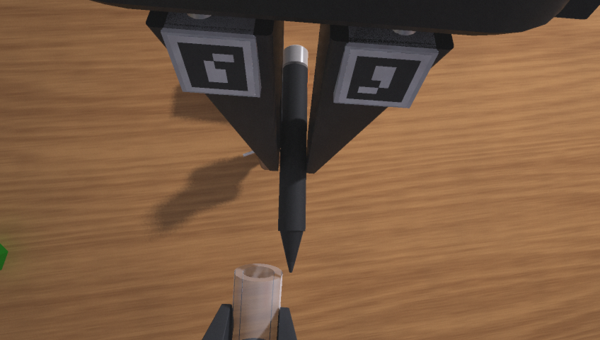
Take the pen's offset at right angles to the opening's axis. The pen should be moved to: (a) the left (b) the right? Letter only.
a
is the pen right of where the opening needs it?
yes
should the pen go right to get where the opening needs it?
no
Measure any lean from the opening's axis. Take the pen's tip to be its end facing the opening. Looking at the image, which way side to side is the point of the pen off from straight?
Right
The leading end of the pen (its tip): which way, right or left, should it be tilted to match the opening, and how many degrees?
Left, 2°
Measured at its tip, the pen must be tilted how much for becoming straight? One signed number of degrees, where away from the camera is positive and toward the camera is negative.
+16°
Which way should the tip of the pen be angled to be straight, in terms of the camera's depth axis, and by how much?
Away from the camera, 16°
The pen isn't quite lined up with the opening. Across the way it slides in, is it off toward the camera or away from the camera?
toward
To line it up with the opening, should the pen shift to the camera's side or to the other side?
the other side
